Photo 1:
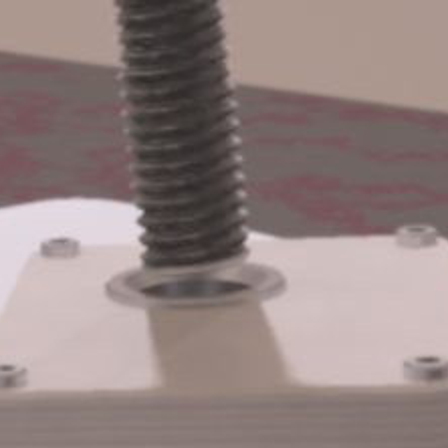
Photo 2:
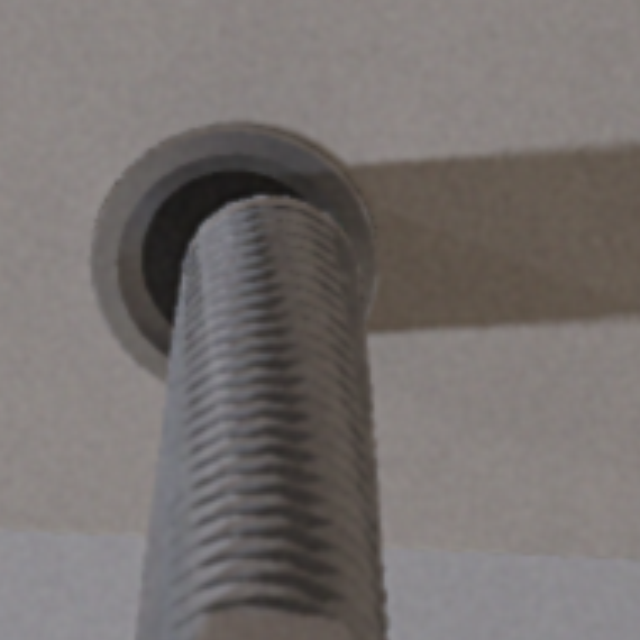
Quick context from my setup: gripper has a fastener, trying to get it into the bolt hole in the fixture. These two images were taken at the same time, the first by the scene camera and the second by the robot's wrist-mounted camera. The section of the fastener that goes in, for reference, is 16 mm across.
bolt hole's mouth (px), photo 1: (194, 279)
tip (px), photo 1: (196, 263)
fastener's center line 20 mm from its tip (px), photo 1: (181, 124)
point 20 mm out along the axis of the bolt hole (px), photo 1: (194, 141)
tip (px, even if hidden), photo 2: (272, 276)
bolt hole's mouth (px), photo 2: (234, 267)
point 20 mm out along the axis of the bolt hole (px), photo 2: (229, 345)
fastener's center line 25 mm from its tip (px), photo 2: (268, 409)
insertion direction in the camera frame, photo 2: [0.00, -0.25, 0.97]
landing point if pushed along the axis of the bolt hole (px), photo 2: (272, 265)
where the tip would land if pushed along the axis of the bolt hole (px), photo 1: (196, 284)
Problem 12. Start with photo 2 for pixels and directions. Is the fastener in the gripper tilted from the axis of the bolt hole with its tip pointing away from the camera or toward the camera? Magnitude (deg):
6° toward
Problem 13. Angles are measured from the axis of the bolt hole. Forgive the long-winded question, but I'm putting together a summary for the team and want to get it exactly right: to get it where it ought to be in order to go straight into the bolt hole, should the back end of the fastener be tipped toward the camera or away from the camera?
Toward
